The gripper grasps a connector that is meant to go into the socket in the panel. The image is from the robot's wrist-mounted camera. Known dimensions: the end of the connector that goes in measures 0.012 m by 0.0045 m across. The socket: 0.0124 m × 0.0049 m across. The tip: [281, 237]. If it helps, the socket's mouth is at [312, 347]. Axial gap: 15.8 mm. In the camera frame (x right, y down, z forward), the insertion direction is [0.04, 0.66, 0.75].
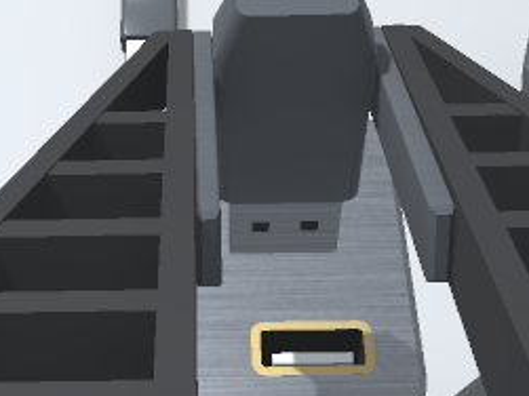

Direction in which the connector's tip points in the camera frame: [0.04, 0.66, 0.75]
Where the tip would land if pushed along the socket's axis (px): [277, 308]
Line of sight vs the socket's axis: 29°
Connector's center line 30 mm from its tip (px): [292, 65]
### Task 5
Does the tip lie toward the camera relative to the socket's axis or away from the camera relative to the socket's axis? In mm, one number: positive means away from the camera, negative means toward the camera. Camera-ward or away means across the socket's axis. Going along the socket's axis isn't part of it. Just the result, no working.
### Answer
4.8
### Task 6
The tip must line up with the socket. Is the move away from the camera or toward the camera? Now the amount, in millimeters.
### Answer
Toward, 4.8 mm
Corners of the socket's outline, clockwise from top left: [259, 330], [362, 328], [366, 365], [261, 367]
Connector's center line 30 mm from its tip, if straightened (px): [291, 63]
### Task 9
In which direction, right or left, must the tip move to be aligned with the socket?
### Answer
Right
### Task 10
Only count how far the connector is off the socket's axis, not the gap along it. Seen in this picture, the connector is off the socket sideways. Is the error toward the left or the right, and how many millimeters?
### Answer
Toward the left, 4.6 mm
